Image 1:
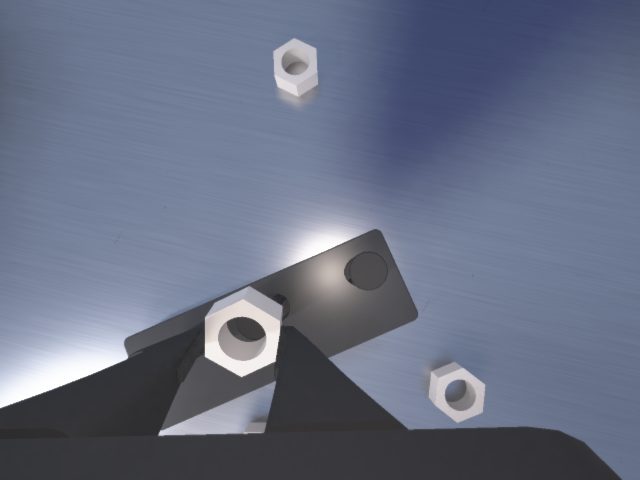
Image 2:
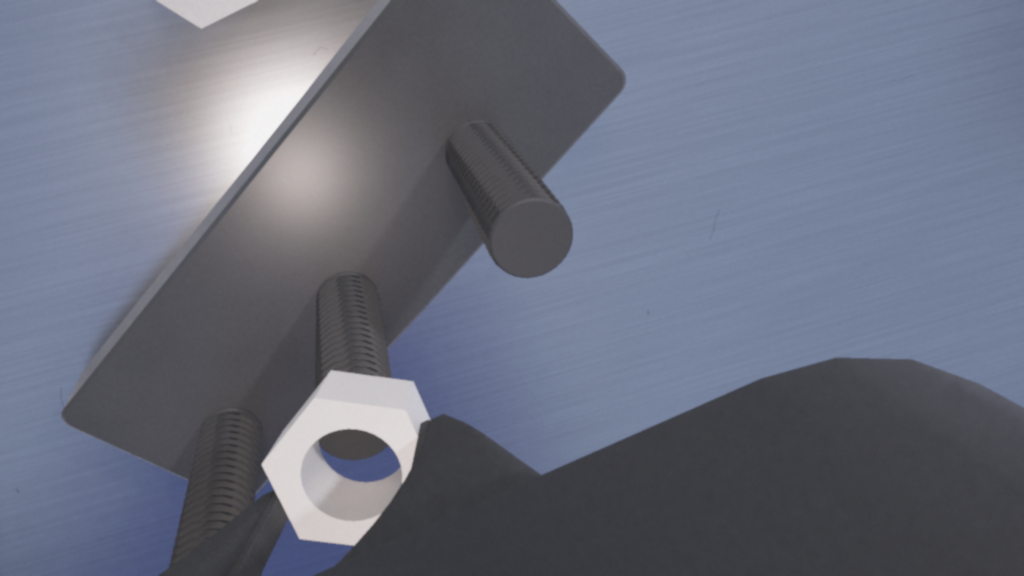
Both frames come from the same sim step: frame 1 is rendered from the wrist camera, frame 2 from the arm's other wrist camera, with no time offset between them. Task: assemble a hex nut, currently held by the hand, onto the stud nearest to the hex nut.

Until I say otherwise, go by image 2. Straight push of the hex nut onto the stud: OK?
Not yet. Swing the hex nut's tail end 10.9 degrees to the right and 14.2 degrees away from the viewer, pivoting on its leading end. Shift the hex nut 1.3 mm to the left and 0.7 mm away from the viewer. Then push it straight on.
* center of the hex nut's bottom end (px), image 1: [248, 322]
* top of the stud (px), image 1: [254, 320]
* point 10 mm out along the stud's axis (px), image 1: [249, 324]
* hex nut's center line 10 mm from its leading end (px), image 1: [244, 334]
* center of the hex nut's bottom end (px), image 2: [364, 440]
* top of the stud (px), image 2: [356, 429]
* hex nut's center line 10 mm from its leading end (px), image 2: [355, 465]
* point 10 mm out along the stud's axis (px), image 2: [358, 464]
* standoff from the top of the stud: 4.4 mm
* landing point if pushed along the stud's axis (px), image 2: [363, 426]
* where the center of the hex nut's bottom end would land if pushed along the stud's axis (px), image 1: [251, 320]
